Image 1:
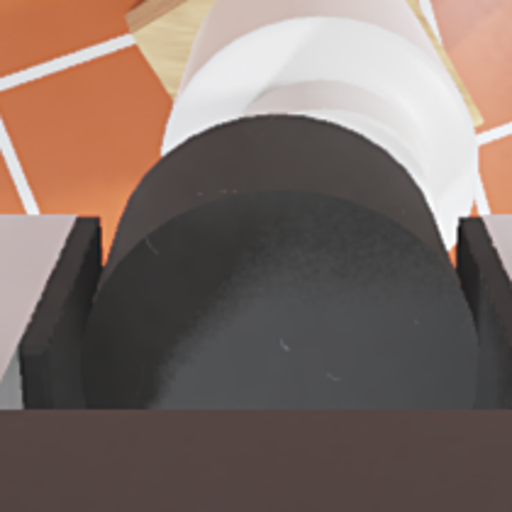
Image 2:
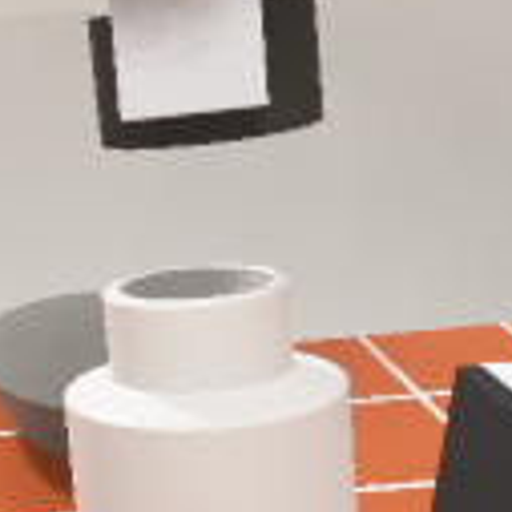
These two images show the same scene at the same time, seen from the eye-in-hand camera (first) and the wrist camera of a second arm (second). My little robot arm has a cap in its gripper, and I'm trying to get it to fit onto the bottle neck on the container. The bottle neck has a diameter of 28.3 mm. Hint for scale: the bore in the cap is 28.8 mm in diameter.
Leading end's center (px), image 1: (277, 269)
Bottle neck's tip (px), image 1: (324, 220)
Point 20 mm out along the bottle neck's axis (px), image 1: (331, 293)
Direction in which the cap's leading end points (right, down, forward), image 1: [-0.01, -0.34, 0.94]
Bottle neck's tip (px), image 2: (193, 283)
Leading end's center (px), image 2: (209, 132)
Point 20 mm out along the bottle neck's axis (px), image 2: (182, 157)
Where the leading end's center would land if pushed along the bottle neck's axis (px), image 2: (221, 273)
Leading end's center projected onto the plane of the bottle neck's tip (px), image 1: (277, 189)

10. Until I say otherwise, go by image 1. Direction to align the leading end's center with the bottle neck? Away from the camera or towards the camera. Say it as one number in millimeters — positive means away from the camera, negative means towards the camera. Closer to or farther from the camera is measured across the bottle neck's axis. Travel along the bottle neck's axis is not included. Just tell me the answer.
4.4

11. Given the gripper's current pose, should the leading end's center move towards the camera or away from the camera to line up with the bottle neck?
Away

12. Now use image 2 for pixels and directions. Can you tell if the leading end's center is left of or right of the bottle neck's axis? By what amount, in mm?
4.4 mm right

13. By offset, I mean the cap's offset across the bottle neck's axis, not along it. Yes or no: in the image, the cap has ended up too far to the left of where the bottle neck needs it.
No
